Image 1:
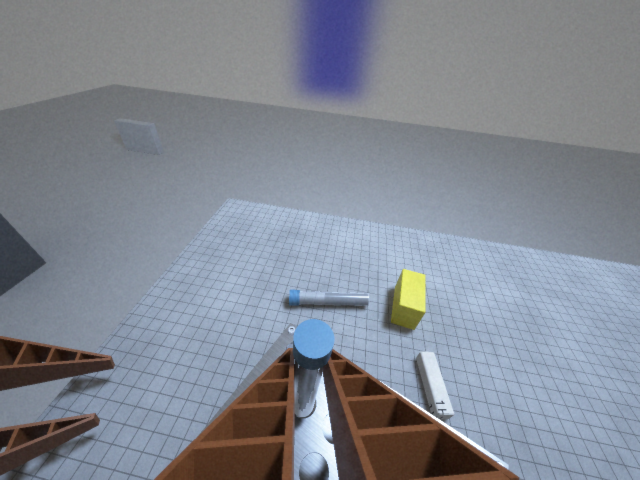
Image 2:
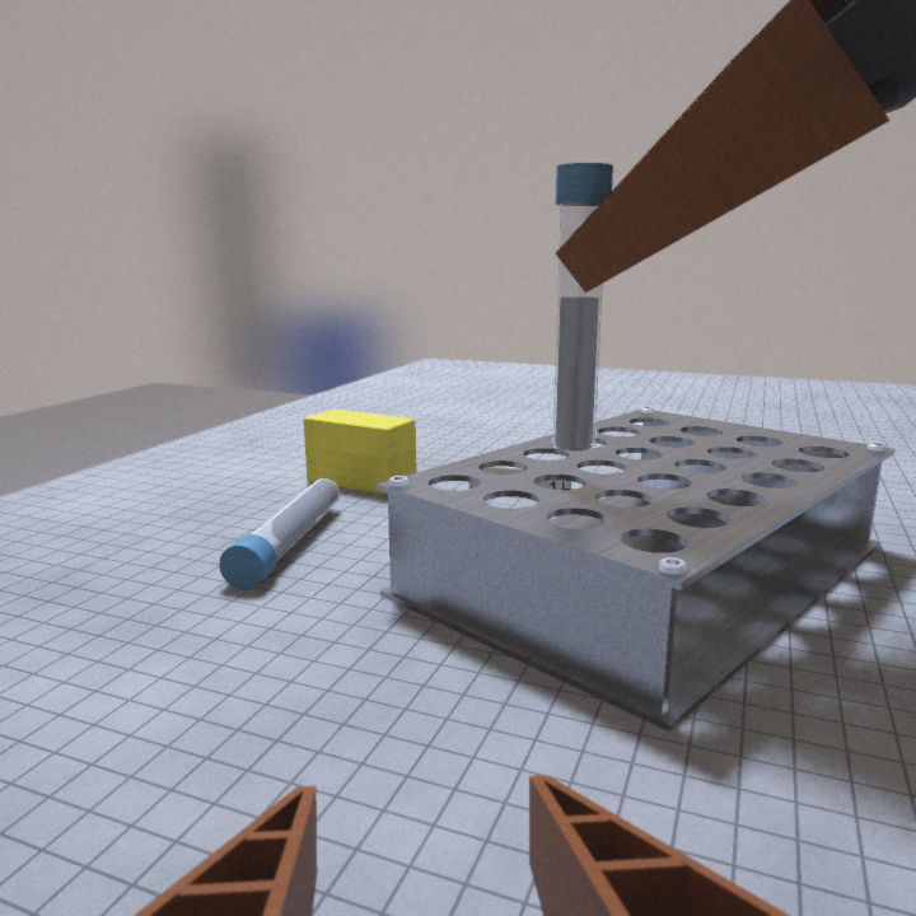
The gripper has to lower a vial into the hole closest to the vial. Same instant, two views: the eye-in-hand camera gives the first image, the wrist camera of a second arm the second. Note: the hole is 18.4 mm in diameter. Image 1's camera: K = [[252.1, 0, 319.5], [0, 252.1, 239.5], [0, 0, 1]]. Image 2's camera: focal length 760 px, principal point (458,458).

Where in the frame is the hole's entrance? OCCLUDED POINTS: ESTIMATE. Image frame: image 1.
(303,403)

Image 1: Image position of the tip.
(302,404)

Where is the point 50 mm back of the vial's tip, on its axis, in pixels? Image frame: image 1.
(307,374)

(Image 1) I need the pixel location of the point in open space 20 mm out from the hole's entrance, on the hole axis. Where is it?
(304,393)

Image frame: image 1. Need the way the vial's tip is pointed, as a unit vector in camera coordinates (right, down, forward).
[-0.10, 0.75, 0.66]

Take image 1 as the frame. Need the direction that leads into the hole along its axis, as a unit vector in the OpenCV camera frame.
[-0.08, 0.75, 0.66]

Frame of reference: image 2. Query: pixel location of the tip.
(573,446)

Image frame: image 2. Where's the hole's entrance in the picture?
(559,481)

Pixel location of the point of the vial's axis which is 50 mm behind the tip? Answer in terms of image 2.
(579,298)

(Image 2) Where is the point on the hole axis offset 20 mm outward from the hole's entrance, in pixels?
(561,426)

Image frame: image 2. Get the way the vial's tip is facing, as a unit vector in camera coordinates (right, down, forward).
[0.00, 0.97, 0.25]

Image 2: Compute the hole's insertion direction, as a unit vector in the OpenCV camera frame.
[0.00, 0.96, 0.27]

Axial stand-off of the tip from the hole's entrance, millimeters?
13 mm

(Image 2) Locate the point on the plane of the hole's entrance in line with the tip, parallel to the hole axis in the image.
(572,483)

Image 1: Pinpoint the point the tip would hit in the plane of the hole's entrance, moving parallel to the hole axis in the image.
(302,410)

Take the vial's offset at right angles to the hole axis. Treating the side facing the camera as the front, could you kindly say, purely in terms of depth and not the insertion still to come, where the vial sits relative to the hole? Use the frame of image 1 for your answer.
In front of it

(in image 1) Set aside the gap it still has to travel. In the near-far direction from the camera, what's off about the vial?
It's too near the camera.

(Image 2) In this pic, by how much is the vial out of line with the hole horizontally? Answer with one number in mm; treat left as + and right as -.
-4 mm

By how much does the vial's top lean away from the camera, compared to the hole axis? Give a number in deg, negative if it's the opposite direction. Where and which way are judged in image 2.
1
